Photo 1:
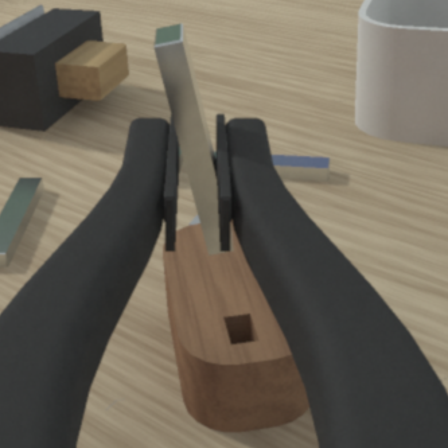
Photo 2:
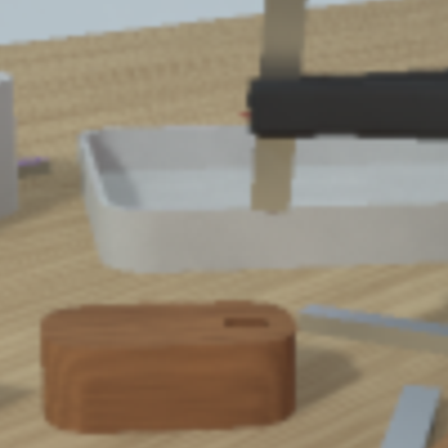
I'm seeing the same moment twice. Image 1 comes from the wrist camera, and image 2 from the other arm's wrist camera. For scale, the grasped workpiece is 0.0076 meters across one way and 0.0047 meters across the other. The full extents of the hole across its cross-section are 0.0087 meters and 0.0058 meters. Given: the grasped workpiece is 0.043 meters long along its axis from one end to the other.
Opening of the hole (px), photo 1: [240, 328]
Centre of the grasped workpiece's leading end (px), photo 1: [220, 241]
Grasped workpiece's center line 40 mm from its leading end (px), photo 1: [172, 50]
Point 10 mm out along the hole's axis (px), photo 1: [239, 289]
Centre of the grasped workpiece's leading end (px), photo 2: [269, 207]
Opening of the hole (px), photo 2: [246, 322]
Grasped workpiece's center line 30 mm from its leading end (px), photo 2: [281, 54]
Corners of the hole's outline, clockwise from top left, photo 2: [223, 319], [265, 317], [269, 326], [226, 327]
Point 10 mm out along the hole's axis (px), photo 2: [246, 275]
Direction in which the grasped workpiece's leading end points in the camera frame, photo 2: [-0.06, 0.85, 0.53]
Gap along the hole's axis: 24.6 mm
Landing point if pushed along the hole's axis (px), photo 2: [267, 328]
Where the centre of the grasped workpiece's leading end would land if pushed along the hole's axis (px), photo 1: [225, 344]
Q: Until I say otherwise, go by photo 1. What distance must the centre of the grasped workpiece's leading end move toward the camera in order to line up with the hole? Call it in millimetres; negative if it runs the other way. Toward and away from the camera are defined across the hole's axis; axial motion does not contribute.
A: -4.5
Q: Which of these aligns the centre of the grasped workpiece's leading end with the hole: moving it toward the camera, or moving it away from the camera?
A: Away
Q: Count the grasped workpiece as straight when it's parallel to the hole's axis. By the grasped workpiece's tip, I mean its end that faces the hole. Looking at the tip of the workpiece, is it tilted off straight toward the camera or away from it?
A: Away
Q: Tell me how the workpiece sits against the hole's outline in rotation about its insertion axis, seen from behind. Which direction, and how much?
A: Clockwise, 8 degrees
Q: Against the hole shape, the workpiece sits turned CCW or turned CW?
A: CW
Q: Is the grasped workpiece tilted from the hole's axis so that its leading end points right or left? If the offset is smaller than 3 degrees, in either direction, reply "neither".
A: Right
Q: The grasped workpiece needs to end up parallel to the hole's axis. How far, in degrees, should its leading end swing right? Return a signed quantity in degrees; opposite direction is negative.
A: -9
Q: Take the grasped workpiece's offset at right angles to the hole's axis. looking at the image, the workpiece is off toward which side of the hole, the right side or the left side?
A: the left side
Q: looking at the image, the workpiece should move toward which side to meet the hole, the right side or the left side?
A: the right side
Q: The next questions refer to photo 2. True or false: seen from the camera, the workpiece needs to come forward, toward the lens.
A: False
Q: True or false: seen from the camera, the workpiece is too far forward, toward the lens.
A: True
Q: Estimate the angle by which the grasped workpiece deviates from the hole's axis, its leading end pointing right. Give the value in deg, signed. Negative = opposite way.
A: -3
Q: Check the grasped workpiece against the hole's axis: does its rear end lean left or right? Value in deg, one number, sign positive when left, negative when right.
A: -3
